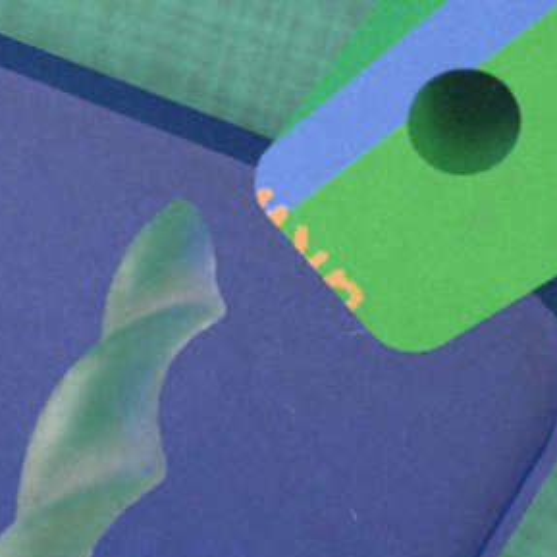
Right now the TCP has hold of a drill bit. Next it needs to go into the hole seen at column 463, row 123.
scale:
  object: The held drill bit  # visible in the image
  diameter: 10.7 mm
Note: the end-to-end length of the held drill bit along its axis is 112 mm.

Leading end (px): (188, 251)
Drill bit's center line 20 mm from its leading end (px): (144, 350)
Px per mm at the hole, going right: 9.3
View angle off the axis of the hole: 25.1 deg

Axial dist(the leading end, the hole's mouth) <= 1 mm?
No
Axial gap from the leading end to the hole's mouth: 40.7 mm
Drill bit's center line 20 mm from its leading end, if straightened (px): (107, 359)
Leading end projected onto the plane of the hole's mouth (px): (313, 85)

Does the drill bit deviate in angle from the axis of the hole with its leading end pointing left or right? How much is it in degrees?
9.0 deg left

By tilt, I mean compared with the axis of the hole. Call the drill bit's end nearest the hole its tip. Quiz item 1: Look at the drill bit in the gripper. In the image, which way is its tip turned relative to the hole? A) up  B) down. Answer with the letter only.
B

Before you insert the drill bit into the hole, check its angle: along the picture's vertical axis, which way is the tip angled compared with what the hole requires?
Down

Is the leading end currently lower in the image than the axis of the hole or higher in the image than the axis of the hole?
Higher

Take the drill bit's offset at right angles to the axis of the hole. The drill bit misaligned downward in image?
No
